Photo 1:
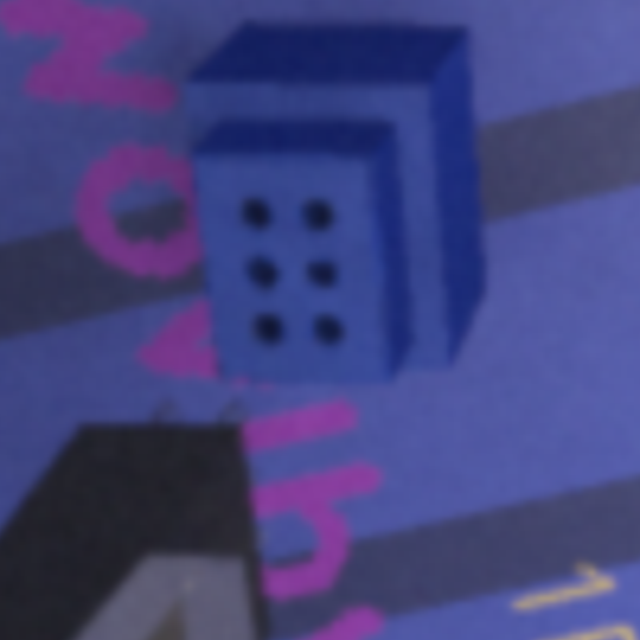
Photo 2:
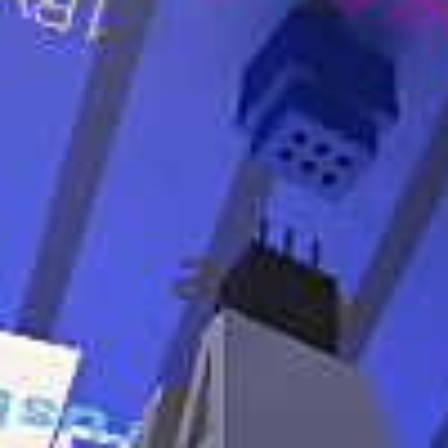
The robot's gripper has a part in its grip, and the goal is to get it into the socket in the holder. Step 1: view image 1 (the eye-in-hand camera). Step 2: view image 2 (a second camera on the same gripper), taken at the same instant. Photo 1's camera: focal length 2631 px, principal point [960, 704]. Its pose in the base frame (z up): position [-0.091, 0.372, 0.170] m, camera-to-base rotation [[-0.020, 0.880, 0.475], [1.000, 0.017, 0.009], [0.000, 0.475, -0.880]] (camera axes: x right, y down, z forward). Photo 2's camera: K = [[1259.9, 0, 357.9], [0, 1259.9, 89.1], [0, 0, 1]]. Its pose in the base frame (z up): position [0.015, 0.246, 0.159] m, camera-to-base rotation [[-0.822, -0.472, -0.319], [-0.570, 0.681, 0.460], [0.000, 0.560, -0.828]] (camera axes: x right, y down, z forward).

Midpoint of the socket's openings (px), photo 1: [291, 273]
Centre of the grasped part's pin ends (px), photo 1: [213, 474]
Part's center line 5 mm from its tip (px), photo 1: [188, 513]
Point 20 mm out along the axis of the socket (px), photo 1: [205, 401]
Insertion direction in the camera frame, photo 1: [0.00, -0.48, 0.88]
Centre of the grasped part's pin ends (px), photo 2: [282, 242]
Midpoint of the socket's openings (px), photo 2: [314, 159]
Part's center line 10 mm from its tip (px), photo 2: [277, 299]
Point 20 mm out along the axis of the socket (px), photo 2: [310, 258]
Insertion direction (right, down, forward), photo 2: [0.00, -0.56, 0.83]
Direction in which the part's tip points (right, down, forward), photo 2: [0.00, -0.56, 0.83]
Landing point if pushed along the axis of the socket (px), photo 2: [289, 144]
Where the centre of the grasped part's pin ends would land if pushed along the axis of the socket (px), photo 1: [296, 340]
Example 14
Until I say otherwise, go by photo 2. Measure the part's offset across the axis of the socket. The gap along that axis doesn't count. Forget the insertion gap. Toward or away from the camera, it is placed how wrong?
Too much toward the camera
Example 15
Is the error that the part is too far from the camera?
No
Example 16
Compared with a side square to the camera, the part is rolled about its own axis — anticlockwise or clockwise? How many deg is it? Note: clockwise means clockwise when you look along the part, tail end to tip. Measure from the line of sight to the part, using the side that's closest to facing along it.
28.4° clockwise
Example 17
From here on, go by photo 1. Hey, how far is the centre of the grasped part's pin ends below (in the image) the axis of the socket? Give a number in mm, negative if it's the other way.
4
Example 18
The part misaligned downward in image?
Yes
